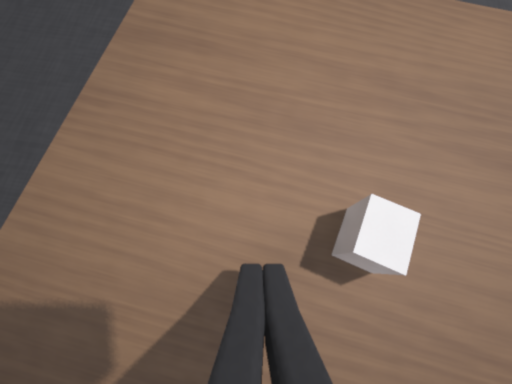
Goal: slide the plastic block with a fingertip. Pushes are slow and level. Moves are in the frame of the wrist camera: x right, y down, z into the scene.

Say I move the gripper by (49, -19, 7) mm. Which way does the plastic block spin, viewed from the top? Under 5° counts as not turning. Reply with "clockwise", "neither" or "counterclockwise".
counterclockwise
